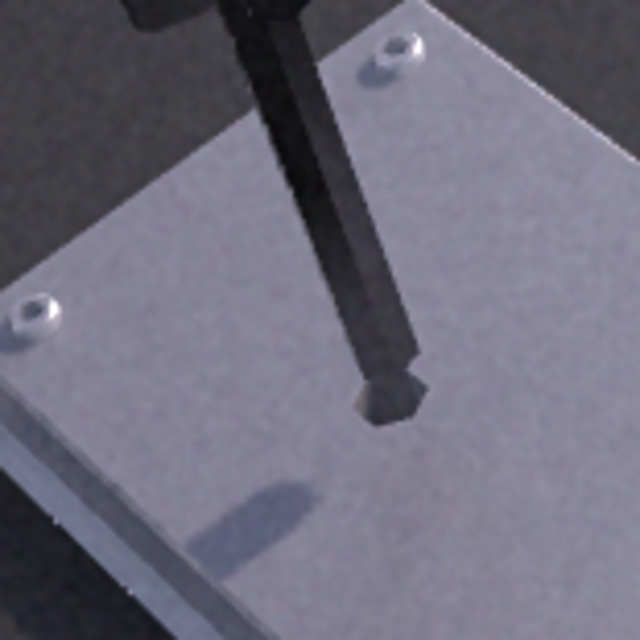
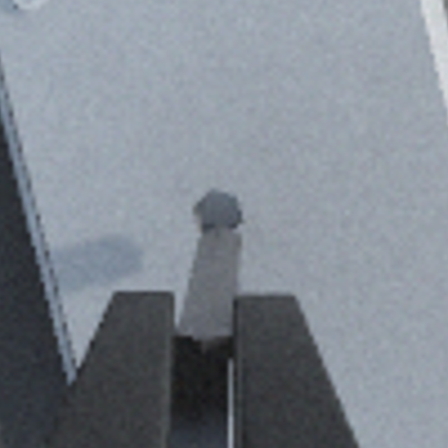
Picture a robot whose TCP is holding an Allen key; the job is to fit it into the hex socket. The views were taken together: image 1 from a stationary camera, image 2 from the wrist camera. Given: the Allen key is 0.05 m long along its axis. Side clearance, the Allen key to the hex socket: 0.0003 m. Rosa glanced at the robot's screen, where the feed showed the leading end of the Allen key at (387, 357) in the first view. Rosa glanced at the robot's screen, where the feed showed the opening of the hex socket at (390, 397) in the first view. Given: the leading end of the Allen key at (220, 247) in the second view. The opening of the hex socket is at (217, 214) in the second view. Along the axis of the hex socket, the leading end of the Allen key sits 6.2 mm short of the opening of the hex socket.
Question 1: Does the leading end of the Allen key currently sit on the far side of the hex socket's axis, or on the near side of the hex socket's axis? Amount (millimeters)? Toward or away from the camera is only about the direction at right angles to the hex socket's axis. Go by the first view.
near side, 2.3 mm
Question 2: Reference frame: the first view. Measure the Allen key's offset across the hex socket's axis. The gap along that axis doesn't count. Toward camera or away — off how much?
2.3 mm toward the camera.
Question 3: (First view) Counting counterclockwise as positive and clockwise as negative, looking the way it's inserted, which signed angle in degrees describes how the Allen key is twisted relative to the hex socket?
-15°
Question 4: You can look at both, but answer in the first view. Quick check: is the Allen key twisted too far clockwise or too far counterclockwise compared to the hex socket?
clockwise
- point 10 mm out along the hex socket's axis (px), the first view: (354, 303)
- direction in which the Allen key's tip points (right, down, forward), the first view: [0.22, 0.52, 0.83]
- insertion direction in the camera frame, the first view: [0.22, 0.52, 0.82]
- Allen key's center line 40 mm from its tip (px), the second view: (205, 341)
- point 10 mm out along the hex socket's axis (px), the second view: (214, 231)
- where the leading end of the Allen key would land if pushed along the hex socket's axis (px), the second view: (222, 236)
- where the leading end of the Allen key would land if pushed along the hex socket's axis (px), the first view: (408, 415)
